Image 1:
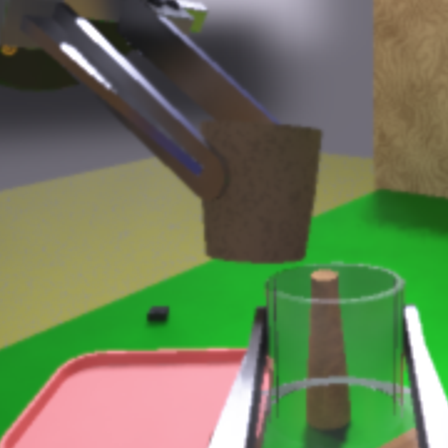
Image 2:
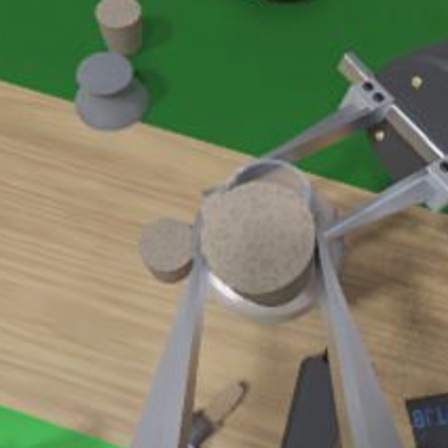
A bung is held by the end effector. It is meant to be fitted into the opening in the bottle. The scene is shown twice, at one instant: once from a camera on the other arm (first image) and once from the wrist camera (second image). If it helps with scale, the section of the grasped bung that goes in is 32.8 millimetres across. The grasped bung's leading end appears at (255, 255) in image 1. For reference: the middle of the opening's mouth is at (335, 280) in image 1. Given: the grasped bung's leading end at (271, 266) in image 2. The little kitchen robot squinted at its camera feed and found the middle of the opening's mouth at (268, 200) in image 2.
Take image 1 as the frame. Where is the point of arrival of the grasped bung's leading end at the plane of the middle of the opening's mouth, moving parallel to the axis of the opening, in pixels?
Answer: (256, 267)

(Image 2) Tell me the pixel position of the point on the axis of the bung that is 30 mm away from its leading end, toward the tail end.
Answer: (260, 242)

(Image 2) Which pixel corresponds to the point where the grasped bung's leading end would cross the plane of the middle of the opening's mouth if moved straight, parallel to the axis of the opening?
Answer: (271, 269)

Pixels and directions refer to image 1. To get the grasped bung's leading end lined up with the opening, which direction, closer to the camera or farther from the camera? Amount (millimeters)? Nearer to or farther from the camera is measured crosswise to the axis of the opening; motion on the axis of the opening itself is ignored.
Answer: Closer, 16.3 mm

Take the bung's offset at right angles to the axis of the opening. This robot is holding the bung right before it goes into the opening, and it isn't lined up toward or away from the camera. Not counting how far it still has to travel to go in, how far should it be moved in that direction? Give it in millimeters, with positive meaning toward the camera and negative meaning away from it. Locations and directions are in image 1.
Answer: +16.3 mm

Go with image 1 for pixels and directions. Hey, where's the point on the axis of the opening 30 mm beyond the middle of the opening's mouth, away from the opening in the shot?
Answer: (334, 169)

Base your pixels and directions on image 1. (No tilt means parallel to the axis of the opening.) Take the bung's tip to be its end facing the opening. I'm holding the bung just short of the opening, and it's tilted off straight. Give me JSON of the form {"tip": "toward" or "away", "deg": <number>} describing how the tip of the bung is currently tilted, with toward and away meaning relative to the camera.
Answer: {"tip": "toward", "deg": 6.1}

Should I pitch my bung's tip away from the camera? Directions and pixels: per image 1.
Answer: Yes.

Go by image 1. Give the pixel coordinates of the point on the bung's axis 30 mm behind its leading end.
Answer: (260, 152)

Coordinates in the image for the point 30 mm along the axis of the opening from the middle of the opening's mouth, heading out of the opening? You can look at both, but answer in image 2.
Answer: (268, 167)

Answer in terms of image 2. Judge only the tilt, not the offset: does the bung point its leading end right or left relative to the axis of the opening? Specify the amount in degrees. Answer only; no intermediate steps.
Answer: Right, 7.4°
